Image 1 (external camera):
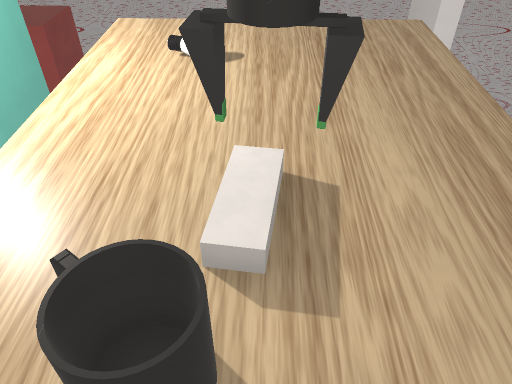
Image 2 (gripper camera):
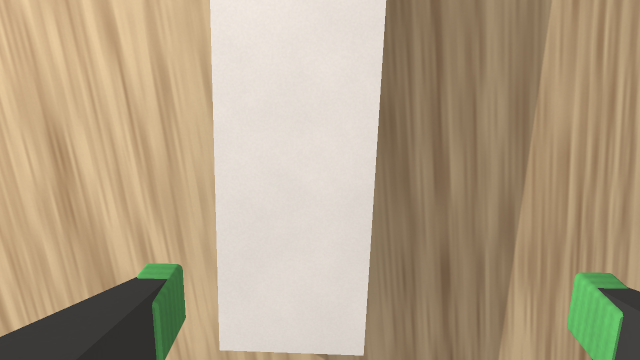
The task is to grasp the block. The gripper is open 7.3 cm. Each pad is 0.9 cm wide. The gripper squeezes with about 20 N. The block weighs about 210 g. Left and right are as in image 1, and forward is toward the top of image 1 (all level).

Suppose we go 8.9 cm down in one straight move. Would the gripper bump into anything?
Yes
